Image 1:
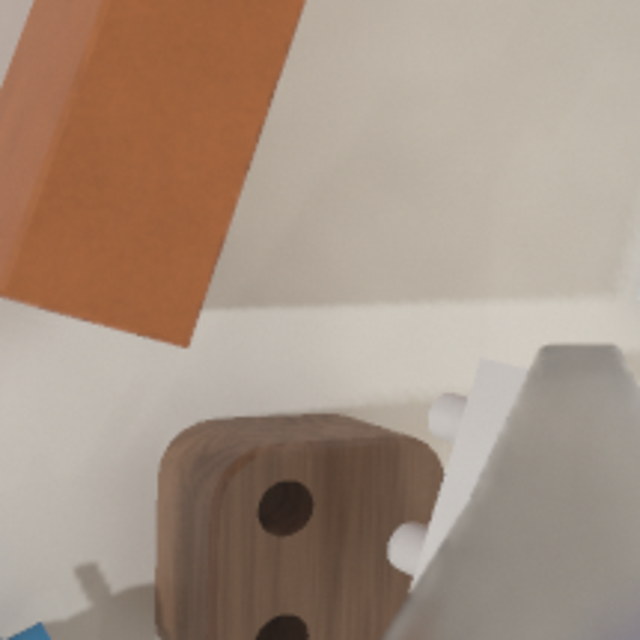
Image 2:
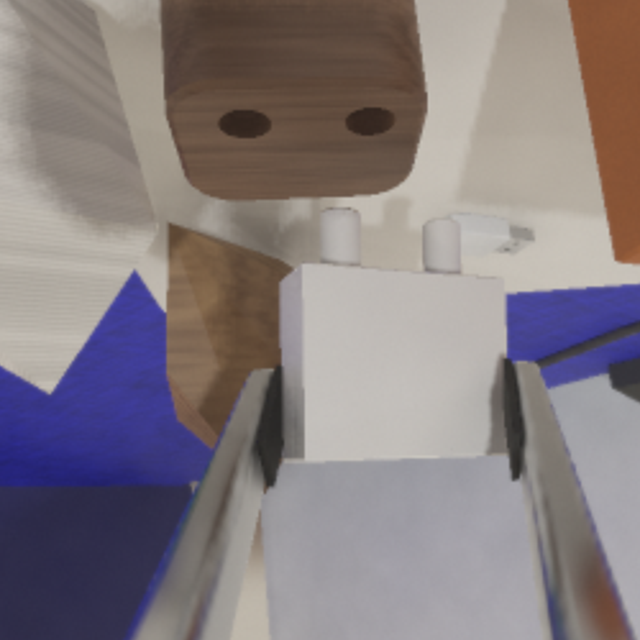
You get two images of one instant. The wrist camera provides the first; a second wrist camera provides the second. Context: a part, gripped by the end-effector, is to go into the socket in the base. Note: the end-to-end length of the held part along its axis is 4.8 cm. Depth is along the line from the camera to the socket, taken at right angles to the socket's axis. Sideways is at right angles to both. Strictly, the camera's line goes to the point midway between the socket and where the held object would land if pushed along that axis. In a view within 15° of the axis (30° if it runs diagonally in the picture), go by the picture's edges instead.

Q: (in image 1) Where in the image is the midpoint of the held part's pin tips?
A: (425, 479)
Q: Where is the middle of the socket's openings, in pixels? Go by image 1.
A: (283, 575)
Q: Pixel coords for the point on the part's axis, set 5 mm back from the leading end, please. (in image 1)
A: (445, 487)
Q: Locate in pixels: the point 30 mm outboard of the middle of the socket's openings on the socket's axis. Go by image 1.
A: (371, 637)
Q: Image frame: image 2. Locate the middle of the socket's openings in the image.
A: (308, 123)
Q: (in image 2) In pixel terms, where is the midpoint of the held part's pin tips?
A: (392, 217)
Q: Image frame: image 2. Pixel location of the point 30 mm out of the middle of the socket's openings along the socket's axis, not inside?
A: (324, 285)
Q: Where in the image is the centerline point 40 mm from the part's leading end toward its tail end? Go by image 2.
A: (396, 418)
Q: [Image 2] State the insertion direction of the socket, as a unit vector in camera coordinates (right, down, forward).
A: [-0.12, -0.97, 0.21]
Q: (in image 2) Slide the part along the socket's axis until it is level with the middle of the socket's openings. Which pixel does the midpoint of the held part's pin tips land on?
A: (387, 173)
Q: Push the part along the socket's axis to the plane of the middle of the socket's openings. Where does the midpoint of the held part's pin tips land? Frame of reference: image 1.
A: (396, 468)
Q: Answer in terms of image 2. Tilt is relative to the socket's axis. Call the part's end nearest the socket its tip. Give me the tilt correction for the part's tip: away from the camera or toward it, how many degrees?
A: Away from the camera, 8°
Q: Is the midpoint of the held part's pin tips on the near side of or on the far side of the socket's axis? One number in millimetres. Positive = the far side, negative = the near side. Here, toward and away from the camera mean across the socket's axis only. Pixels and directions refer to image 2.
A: 21
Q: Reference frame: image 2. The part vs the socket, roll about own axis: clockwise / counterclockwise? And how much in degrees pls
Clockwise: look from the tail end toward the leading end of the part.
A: Clockwise, 16°
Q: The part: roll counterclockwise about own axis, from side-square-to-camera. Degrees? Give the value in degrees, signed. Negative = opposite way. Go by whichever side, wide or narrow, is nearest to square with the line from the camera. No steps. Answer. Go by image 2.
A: -23
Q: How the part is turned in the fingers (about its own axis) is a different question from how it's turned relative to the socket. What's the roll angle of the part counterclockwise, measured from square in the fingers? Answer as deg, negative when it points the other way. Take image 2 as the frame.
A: -26
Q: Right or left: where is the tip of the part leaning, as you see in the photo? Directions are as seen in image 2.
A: right
